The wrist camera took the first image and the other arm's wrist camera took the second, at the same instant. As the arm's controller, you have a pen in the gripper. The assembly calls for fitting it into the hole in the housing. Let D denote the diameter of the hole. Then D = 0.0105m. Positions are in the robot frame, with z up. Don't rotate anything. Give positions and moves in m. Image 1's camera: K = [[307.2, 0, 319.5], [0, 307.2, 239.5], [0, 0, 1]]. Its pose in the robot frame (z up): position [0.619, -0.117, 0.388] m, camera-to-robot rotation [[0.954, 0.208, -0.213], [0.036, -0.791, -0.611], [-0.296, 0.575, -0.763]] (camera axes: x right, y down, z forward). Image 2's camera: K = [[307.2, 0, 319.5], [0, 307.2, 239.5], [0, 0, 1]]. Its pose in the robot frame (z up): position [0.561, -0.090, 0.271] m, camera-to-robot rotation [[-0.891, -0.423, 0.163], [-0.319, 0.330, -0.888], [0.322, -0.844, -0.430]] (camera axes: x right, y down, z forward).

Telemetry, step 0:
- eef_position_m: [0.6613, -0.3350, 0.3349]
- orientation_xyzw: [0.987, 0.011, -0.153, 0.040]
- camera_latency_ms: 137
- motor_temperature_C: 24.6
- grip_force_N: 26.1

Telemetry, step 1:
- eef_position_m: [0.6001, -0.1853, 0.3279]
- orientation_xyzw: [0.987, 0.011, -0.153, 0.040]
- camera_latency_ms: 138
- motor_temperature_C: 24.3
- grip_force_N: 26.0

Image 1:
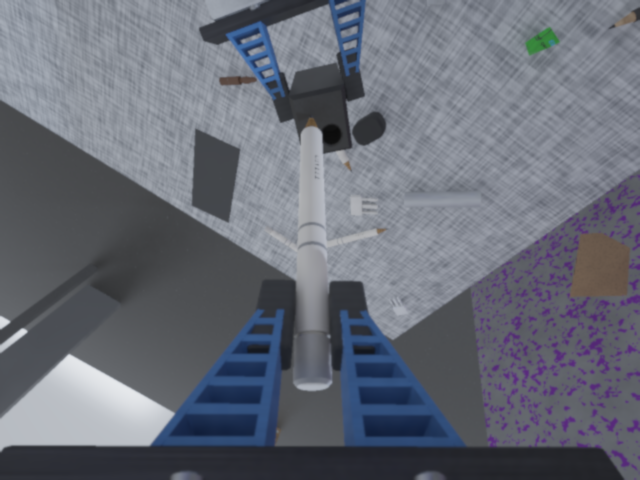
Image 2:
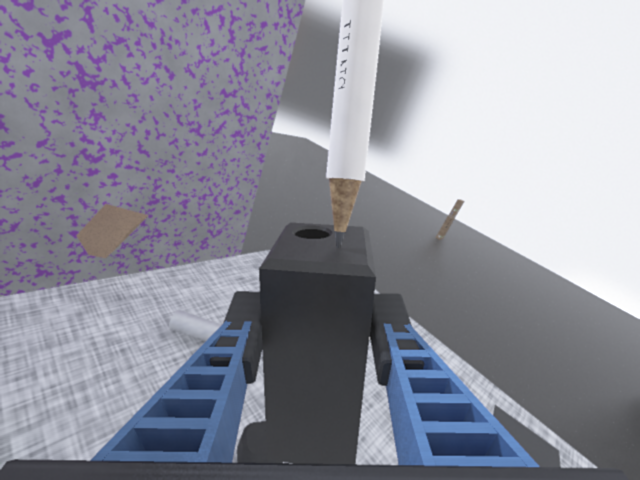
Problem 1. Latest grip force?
26.0 N
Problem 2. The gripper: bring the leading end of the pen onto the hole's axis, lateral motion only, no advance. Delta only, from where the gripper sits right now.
[0.0102, -0.0097, -0.0033]
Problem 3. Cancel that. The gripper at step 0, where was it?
[0.6613, -0.3350, 0.3349]
